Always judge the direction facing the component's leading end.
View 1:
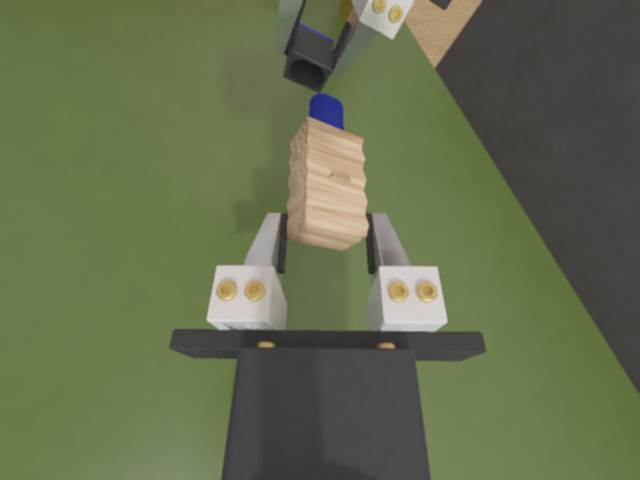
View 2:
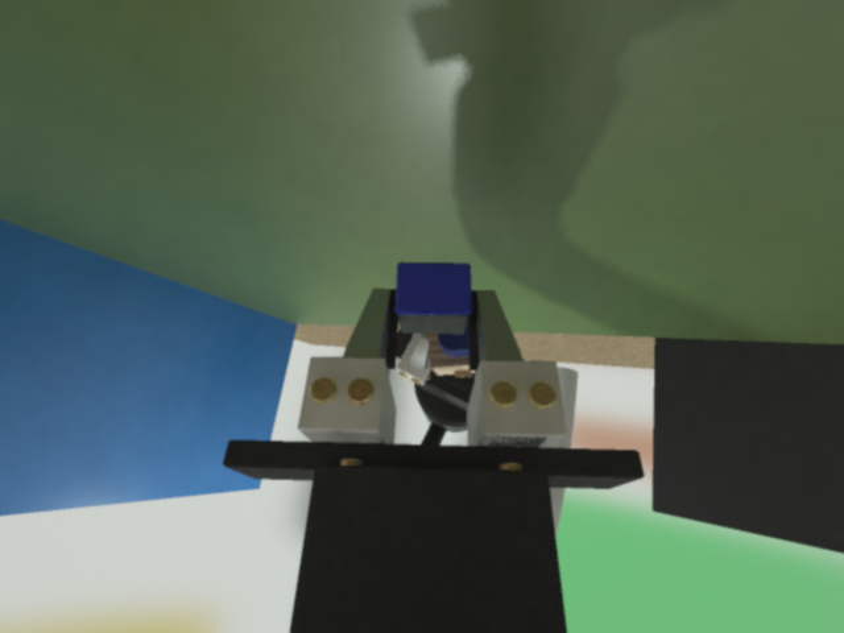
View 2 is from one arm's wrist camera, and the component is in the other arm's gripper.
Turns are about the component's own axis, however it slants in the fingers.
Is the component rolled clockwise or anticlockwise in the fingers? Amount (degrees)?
30° anticlockwise
